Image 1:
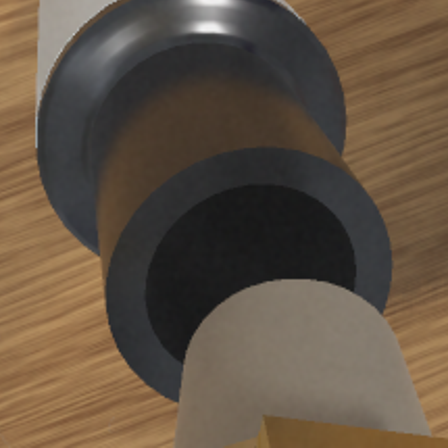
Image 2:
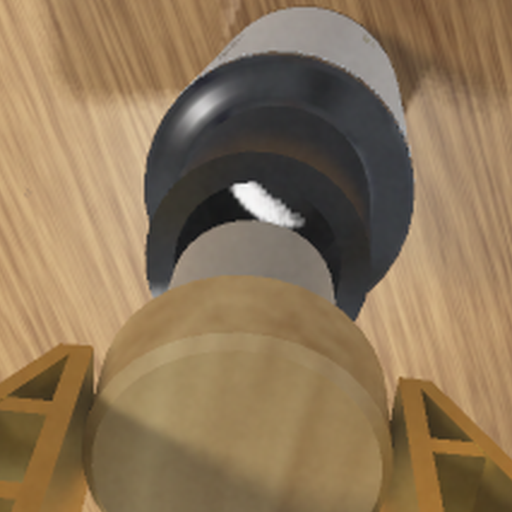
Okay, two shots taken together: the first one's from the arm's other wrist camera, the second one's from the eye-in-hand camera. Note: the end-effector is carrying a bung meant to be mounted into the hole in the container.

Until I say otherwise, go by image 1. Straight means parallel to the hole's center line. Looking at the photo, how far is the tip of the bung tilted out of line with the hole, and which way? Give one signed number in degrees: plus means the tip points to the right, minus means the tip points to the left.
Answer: 10°
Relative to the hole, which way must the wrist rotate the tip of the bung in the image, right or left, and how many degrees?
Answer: Left, 10 degrees
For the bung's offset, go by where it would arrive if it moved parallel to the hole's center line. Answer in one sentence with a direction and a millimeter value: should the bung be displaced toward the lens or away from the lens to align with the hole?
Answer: It should be displaced 0.7 mm toward the lens.
